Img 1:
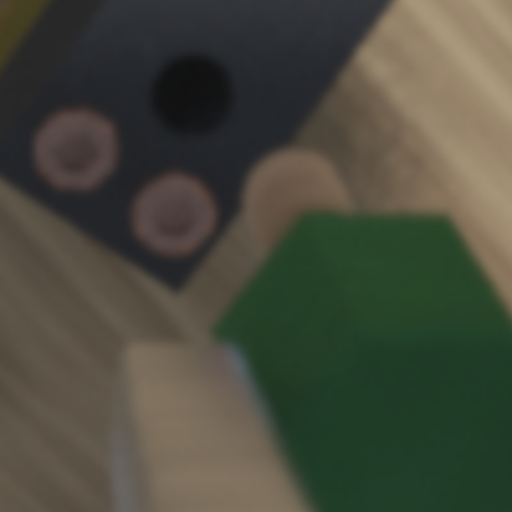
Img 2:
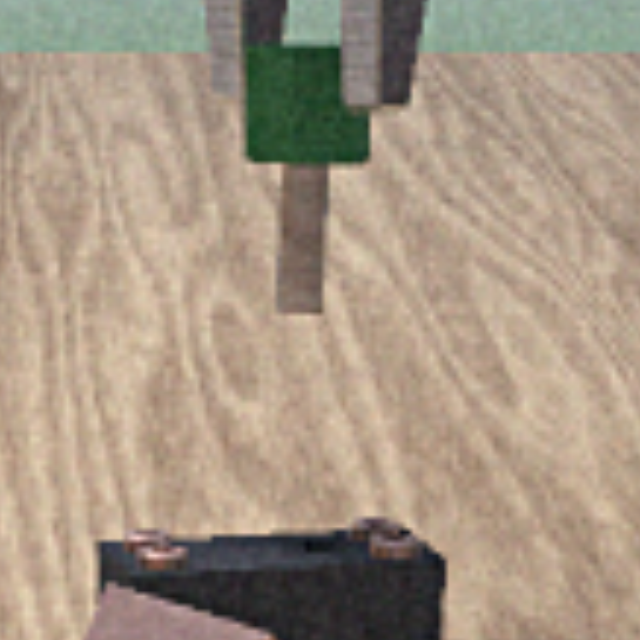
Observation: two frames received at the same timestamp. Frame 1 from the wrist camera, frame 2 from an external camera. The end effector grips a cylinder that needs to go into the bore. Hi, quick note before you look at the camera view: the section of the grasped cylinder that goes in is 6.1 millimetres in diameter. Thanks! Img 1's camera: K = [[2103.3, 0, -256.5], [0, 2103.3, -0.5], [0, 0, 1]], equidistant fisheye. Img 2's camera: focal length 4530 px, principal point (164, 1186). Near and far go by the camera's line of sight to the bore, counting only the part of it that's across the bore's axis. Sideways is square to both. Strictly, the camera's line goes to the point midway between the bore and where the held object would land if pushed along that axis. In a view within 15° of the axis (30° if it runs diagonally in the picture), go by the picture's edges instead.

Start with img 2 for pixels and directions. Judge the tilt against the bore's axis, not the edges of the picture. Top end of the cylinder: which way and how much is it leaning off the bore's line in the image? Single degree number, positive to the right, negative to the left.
2°
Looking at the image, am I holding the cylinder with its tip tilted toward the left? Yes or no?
Yes
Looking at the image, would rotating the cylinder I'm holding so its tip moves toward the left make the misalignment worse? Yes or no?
Yes
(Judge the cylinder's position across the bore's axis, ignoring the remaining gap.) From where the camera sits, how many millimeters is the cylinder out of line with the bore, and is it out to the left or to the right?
3 mm, to the left
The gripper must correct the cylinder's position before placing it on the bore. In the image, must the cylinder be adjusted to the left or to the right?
To the right
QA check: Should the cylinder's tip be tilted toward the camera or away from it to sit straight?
The tip should be tilted 6° away from the camera.
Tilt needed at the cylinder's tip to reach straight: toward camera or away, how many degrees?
Away, 6°
